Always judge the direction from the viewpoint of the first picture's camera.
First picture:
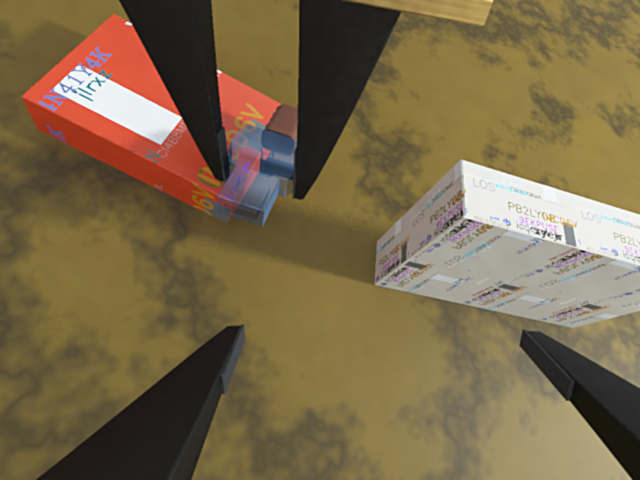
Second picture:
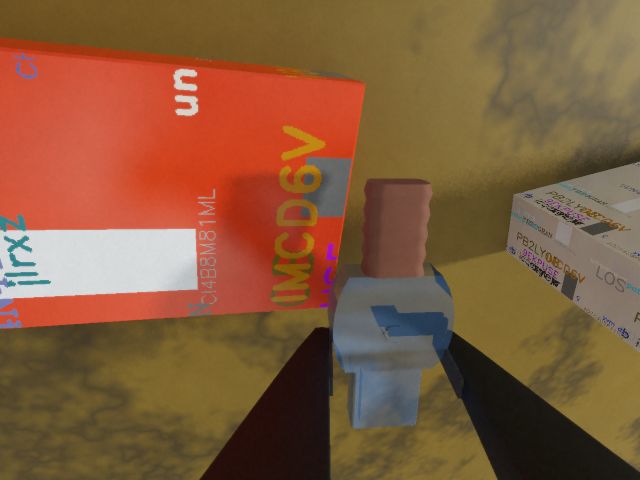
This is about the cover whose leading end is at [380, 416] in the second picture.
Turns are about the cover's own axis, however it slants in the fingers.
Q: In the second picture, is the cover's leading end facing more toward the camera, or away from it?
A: away
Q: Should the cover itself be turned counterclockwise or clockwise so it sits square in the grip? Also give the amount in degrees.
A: 6° counterclockwise
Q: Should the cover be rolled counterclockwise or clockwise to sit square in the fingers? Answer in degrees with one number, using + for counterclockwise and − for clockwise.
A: 6
